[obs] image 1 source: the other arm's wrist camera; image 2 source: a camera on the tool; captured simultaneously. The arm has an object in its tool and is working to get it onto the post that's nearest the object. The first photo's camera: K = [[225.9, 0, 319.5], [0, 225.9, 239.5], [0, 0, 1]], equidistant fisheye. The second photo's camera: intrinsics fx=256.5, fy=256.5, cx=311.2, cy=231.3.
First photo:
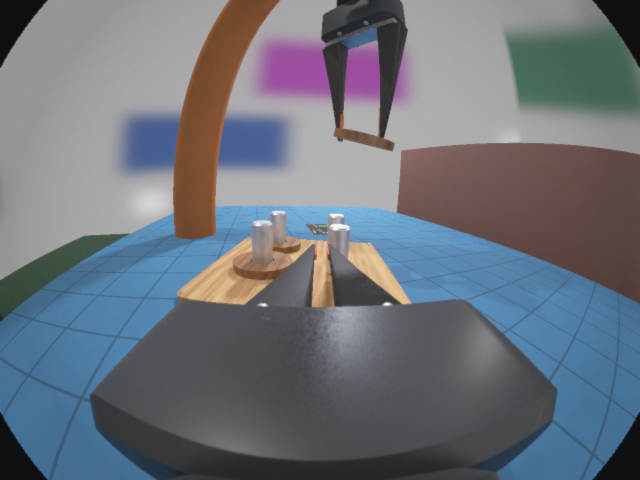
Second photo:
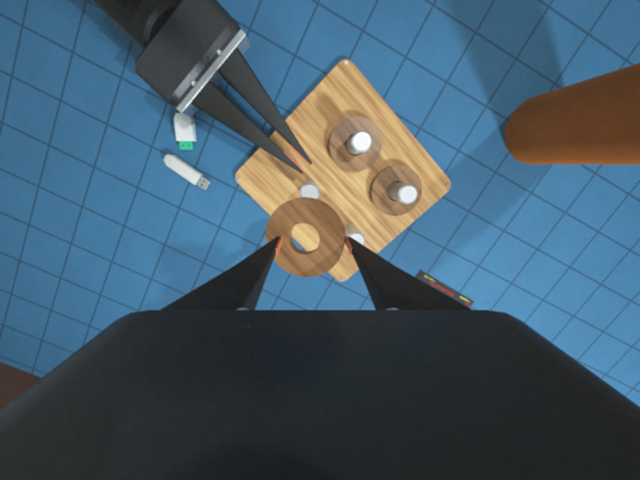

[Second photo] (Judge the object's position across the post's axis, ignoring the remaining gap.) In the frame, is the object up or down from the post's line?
It's down from the line in the frame.
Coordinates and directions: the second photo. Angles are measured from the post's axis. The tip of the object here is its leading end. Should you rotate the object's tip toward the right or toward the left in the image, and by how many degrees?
Toward the left, 13°
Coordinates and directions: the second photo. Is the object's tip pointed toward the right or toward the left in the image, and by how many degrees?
Toward the right, 13°
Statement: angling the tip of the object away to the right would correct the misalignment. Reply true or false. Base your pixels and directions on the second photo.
false
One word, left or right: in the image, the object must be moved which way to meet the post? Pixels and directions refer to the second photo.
right
